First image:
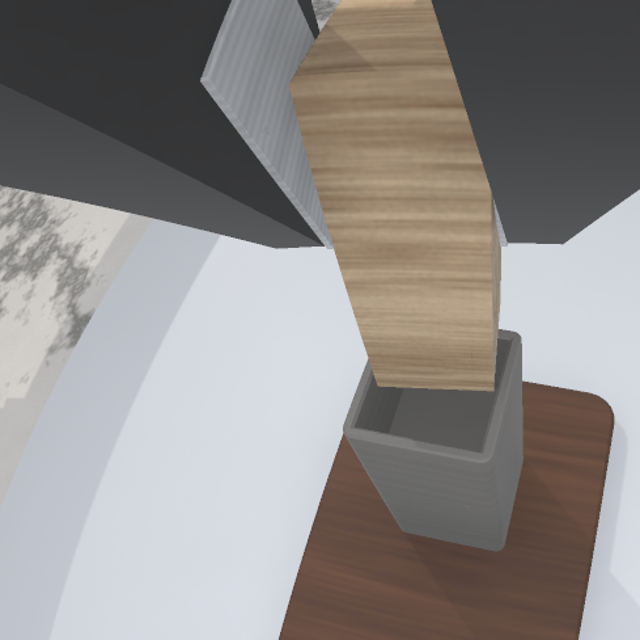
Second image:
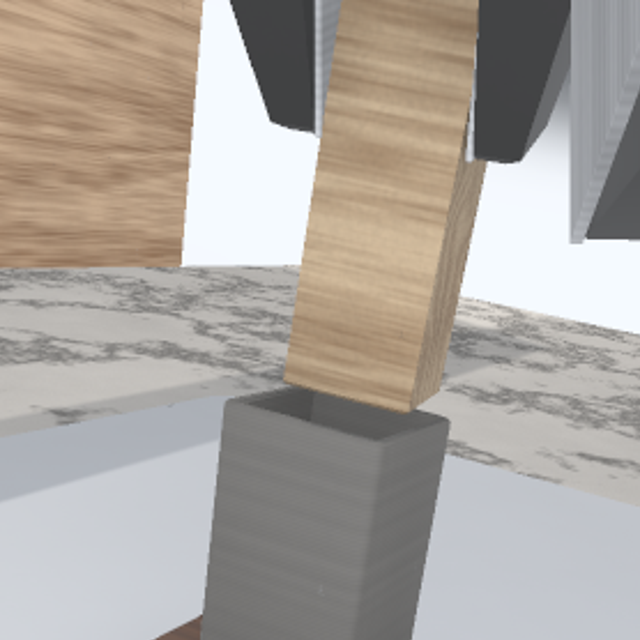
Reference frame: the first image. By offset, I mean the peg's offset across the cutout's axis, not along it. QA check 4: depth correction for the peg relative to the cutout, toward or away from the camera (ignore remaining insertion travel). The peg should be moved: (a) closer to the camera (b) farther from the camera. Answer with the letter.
a
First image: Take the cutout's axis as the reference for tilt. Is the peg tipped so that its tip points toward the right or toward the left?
Its tip points toward the left.
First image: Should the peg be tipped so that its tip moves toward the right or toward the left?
Its tip should move toward the right.
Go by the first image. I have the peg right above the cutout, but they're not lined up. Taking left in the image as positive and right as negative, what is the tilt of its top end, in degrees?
-2°
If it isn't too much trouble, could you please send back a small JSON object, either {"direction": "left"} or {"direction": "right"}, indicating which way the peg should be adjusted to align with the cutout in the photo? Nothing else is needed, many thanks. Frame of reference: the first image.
{"direction": "left"}
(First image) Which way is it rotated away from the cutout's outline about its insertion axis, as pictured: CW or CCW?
CCW
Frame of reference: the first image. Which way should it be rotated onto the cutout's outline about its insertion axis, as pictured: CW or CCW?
CW
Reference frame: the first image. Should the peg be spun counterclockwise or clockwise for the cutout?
Clockwise
